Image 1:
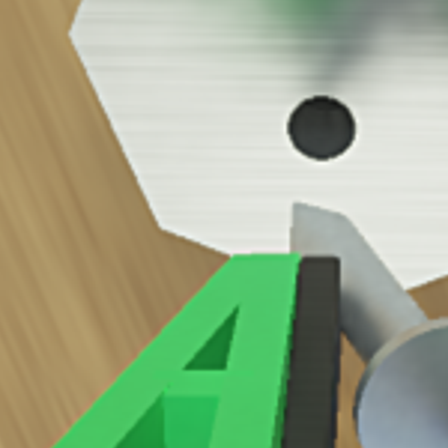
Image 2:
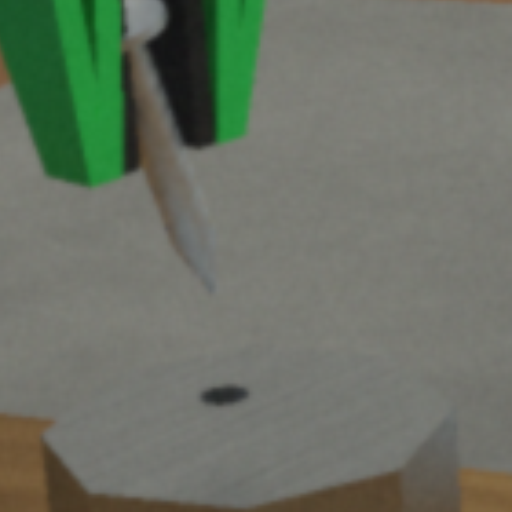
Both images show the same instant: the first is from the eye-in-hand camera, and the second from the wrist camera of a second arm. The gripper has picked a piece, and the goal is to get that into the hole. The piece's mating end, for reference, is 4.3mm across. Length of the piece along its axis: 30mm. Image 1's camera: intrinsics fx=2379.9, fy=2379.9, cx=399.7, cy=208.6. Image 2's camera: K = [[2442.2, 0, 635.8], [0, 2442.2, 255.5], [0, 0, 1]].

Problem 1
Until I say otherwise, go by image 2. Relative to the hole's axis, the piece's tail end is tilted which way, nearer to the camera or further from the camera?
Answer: Nearer
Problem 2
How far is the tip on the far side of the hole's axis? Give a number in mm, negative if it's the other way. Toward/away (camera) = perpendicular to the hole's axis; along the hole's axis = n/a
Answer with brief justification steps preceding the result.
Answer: Image 2: tip at x=213, y=292, hole at x=224, y=395
Image 1: tip at x=296, y=205, hole at x=321, y=128
Let g be the gap along the axis, d the offset away from image 2's camera, and s the offset to the right in image 2
s ≈ -0.1 mm
In image 2 it looks 10.0 mm out along the axis: 0.92 g + 0.38 d = 10.0
In image 1 it looks 5.0 mm out along the axis: 0.34 g + 0.76 d - 0.55 s = 5.0
Solving: g = 10.0 mm, d = 2.0 mm
Answer: 2.0
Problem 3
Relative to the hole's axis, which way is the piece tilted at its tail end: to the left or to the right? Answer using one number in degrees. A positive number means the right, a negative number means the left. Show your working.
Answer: Tip at x=213, y=292
20 mm back along its center line: x=147, y=115
If it were straight, that would be at x=195, y=90
The difference has a component of 49.6 px to the left
At about 11.03 px/mm, that's 49.6 / 11.03 = 4.5 mm
Its tail end leans asin(4.5 / 20) = 13° that way, so its tip points to the right
Answer: -13
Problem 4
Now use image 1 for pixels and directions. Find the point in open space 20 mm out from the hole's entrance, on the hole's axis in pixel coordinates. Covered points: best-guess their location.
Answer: x=311, y=243
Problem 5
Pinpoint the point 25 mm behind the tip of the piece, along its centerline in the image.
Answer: x=416, y=369
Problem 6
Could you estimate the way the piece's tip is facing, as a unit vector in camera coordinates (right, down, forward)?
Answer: [-0.30, -0.35, 0.89]
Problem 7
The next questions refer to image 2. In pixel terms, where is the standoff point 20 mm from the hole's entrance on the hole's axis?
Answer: x=206, y=198
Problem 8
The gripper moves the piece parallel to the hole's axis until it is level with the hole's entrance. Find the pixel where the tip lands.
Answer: x=222, y=387
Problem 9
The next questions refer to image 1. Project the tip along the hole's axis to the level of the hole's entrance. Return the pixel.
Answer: x=302, y=151
